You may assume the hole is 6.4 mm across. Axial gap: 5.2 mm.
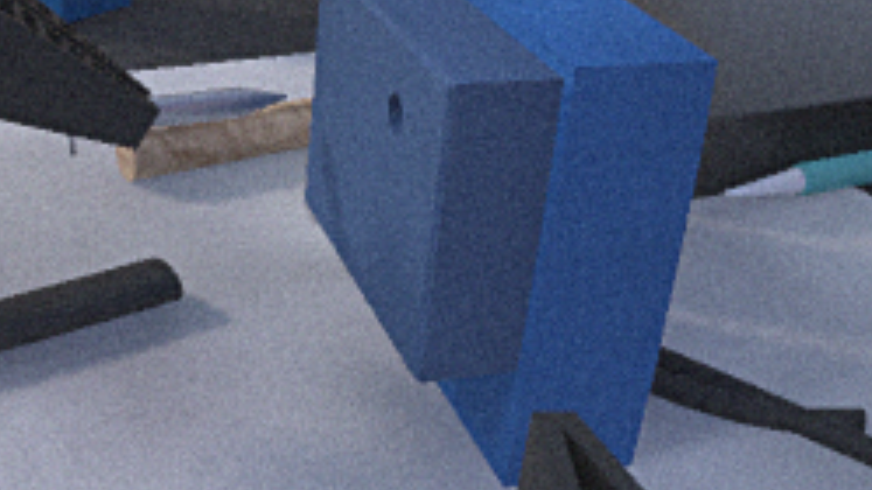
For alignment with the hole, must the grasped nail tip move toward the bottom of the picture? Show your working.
Tip at (286, 96), hole at (395, 113)
Gap along the axis ≈ 5.2 mm
Pushed straight in, it lands at (313, 95)
Its miss has a component of 21.8 px toward the top of the picture
Scale that way ≈ 6.01 px/mm
Offset = 21.8 / 6.01 = 3.6 mm
So: Yes
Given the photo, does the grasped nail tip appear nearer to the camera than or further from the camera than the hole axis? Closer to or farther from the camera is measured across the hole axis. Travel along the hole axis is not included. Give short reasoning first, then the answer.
Tip at (286, 96), hole at (395, 113)
Gap along the axis ≈ 5.2 mm
Pushed straight in, it lands at (313, 95)
Its miss has a component of 79.6 px further from the camera
Scale that way ≈ 1.86 px/mm
Offset = 79.6 / 1.86 = 42.8 mm
So: Further
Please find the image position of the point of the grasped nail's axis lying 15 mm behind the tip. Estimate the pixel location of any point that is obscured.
(204, 106)
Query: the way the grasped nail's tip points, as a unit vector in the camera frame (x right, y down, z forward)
[0.98, -0.10, 0.19]
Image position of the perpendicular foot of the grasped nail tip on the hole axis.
(362, 115)
